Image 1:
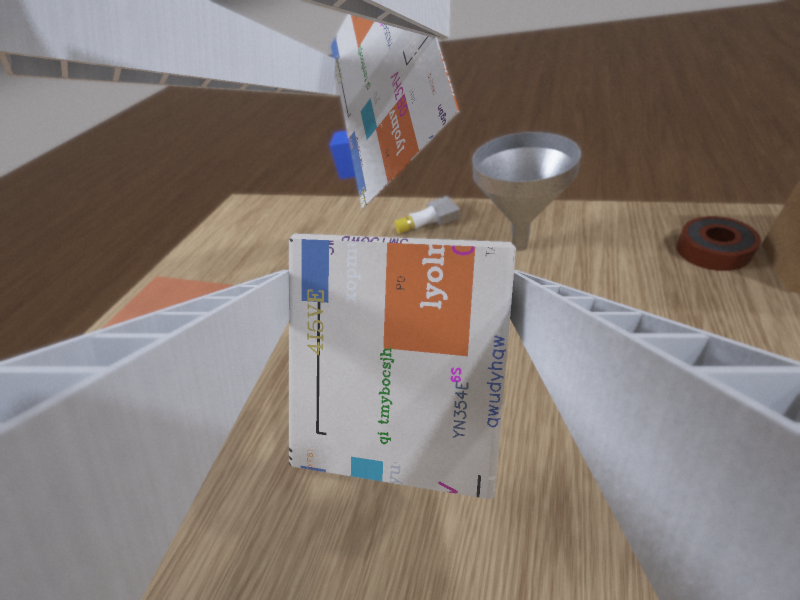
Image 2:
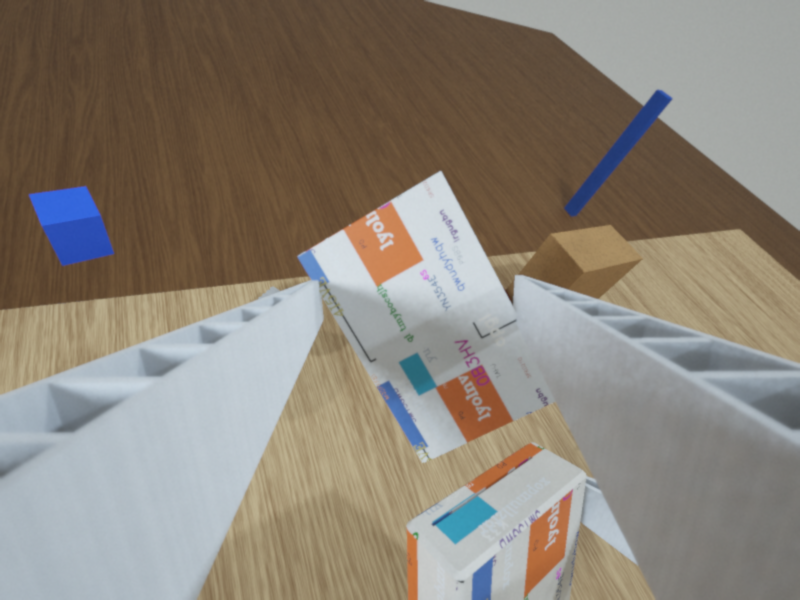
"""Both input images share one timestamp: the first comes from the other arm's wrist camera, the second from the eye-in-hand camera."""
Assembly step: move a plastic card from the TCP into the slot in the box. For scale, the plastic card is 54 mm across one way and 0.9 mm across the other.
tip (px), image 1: x=403, y=167
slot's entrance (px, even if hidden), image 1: x=400, y=238
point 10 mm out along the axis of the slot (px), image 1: x=401, y=209
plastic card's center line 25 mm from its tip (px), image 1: x=389, y=109
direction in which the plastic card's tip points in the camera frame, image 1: [0.20, 0.93, -0.30]
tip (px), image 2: x=490, y=431
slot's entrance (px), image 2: x=487, y=487
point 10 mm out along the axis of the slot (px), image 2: x=488, y=464
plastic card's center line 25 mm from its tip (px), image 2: x=456, y=372
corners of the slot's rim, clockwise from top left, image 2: x=433, y=522, x=528, y=457, x=531, y=458, x=435, y=524
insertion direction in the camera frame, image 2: [0.02, 0.96, 0.28]
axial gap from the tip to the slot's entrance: 24 mm
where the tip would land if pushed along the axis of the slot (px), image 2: x=487, y=487
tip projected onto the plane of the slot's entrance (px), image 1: x=400, y=238
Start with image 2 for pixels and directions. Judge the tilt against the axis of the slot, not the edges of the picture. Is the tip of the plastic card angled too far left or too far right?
Too far right
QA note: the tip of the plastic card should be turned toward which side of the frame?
Left
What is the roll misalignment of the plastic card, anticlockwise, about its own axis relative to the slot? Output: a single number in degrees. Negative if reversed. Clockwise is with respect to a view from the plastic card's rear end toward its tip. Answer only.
-40
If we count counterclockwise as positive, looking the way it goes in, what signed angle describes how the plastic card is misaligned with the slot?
-40°
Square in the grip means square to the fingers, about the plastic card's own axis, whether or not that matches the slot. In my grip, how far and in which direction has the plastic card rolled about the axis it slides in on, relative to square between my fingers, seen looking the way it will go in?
2° clockwise
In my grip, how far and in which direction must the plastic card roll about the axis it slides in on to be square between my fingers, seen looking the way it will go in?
2° counterclockwise
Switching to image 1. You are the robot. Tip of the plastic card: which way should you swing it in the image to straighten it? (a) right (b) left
b
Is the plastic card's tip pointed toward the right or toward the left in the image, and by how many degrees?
Toward the right, 13°
